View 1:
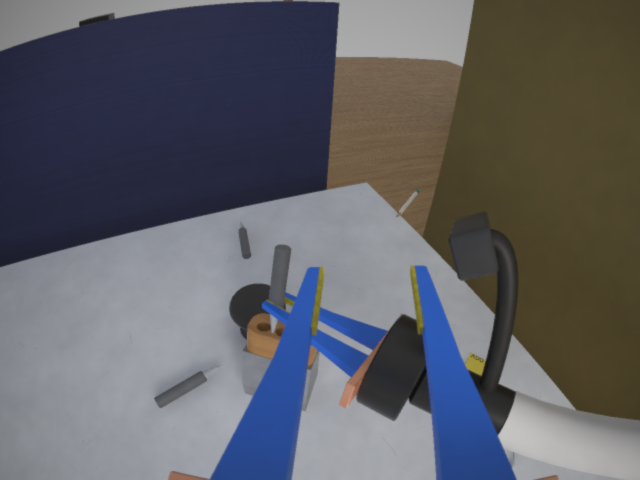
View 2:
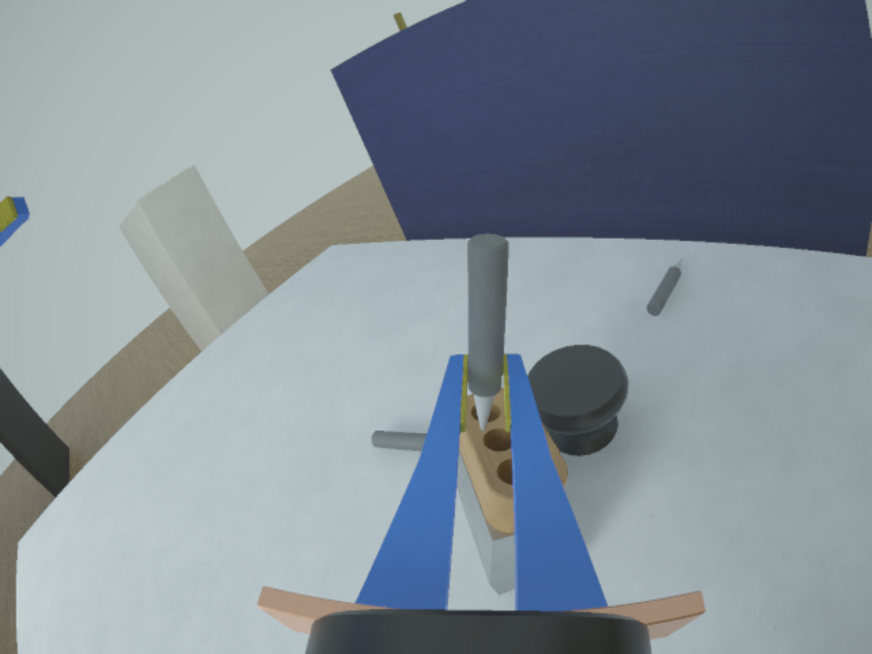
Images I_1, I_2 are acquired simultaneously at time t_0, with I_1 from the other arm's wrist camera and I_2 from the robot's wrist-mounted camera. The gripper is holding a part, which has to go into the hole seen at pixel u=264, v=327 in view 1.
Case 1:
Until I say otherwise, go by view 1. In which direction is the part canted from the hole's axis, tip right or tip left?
left
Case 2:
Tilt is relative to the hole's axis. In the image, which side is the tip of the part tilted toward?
Left
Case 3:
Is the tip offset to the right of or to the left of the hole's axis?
right
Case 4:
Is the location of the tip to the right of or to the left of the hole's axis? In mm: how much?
8.0 mm right
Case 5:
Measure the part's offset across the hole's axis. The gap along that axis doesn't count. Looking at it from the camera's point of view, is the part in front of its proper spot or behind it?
front
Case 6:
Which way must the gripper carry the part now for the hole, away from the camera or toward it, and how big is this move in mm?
Away from the camera, 7.5 mm.
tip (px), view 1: (272, 332)
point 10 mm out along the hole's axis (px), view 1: (264, 318)
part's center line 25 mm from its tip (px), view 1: (275, 309)
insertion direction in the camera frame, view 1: [-0.12, 0.91, 0.39]
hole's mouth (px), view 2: (485, 411)
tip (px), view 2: (482, 428)
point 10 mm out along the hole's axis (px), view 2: (485, 395)
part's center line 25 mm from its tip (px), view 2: (484, 384)
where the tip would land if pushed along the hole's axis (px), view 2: (482, 428)
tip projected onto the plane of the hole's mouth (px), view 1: (272, 332)
